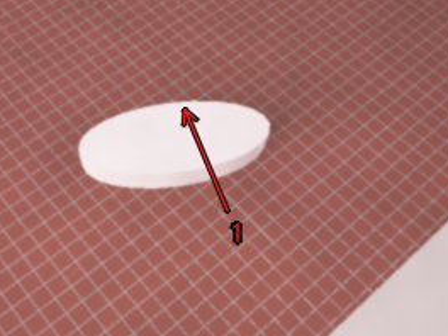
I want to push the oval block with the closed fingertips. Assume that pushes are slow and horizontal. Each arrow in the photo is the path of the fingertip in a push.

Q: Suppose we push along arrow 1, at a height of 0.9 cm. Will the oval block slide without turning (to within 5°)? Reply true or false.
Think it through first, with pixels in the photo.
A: The push goes from (227, 211) to (184, 109).
In the photo, it goes mostly up.
The center of mass is at (175, 144).
The push's line passes right of the center of mass.
Pushing up, right of the center of mass, turns it counterclockwise.
Answer: false
